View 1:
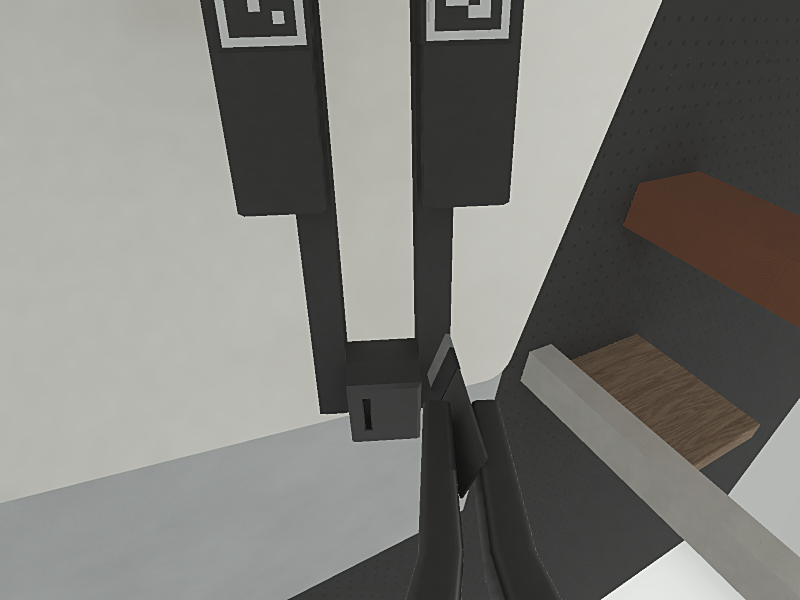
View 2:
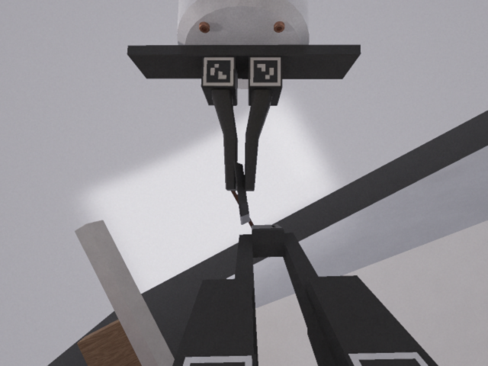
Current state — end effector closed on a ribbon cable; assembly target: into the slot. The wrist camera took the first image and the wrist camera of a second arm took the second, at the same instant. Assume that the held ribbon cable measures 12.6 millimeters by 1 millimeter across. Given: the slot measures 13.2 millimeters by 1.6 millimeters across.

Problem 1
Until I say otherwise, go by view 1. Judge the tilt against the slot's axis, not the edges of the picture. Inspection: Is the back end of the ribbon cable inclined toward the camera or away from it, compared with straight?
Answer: The back end is inclined 2° toward the camera.
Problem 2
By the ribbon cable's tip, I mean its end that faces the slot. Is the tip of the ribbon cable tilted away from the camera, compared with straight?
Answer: Yes
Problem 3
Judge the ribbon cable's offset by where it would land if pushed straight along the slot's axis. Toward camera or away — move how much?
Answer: 26.5 mm away from the camera.
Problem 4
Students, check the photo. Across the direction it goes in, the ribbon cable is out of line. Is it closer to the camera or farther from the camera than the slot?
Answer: Closer
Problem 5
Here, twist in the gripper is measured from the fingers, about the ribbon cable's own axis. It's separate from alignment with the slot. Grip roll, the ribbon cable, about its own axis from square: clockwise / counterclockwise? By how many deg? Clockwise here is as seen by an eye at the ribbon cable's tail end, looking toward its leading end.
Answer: clockwise, 17°
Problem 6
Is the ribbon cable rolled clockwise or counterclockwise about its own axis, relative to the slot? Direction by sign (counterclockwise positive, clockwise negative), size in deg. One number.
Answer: -17
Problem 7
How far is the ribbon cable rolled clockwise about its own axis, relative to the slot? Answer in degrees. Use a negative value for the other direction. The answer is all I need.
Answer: 17
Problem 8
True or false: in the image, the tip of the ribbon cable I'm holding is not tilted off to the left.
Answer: False
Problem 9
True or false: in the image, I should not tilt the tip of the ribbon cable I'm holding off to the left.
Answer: True
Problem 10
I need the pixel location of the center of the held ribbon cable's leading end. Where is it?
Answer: (438,354)
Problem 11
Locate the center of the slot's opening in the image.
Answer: (367,415)
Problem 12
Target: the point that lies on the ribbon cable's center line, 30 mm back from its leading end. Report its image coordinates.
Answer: (472,475)
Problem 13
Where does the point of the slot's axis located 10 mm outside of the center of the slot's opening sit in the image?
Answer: (368,449)
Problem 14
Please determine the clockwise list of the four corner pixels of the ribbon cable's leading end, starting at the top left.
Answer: (445,333), (449,334), (431,374), (427,374)
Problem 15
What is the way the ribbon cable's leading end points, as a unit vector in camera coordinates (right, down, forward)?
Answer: [-0.15, -0.64, 0.75]
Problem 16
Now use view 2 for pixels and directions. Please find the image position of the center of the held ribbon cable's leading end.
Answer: (245,223)
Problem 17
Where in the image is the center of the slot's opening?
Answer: (273,226)
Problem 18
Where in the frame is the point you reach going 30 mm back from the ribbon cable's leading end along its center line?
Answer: (238,164)
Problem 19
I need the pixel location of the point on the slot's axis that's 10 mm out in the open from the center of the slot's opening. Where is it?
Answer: (272,210)
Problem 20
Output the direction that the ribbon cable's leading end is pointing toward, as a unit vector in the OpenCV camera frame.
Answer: [0.12, 0.99, -0.07]
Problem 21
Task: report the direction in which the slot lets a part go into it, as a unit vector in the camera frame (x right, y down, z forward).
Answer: [0.04, 0.99, -0.10]
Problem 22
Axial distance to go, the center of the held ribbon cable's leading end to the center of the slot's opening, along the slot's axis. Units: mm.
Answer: 4.8 mm
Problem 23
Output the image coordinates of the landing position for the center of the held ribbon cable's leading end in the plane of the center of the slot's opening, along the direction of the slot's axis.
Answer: (246,232)
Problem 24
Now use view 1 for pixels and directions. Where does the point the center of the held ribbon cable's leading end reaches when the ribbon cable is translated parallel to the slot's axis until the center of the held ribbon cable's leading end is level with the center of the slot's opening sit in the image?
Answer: (435,338)
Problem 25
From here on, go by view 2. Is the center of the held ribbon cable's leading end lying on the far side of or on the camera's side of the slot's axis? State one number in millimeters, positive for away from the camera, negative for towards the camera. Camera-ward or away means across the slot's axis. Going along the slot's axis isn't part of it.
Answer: -28.0
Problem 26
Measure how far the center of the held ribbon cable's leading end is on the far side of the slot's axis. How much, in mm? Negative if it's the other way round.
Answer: -28.0
